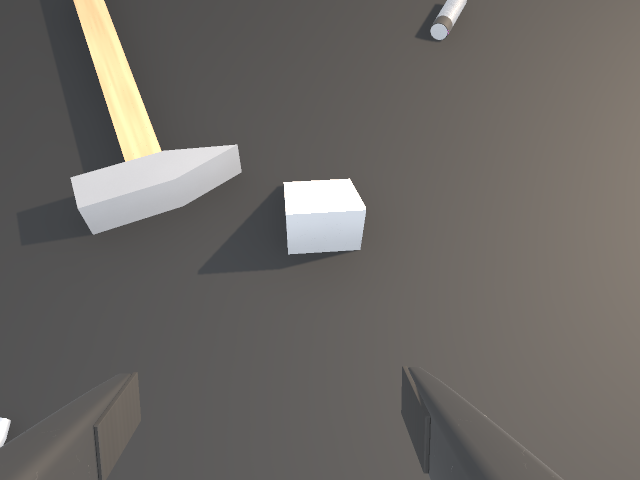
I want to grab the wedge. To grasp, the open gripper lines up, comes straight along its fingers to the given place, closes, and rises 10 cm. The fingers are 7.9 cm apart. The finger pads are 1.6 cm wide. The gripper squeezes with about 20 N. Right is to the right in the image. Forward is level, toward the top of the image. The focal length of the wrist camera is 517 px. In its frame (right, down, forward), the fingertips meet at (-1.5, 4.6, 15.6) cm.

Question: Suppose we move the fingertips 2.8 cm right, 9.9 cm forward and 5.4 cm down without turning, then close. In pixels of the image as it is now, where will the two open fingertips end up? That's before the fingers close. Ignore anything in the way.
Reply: (264, 233) and (422, 231)

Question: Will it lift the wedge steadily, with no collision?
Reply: No.
